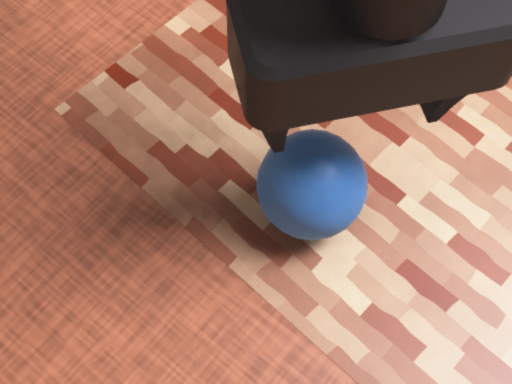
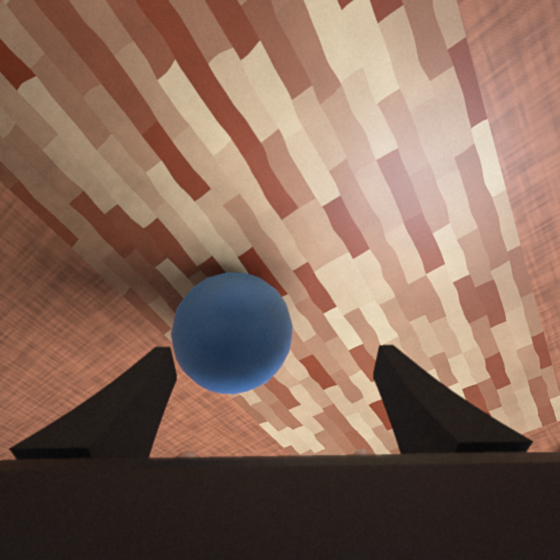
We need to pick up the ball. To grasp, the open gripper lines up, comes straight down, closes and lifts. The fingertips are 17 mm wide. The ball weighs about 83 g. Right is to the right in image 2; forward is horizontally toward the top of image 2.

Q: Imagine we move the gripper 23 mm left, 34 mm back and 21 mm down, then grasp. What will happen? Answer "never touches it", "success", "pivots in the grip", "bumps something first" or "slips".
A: slips

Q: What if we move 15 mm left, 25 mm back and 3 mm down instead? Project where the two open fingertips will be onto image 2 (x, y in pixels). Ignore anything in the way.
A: (153, 399) and (332, 397)

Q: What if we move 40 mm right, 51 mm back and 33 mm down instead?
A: (274, 386) and (408, 385)
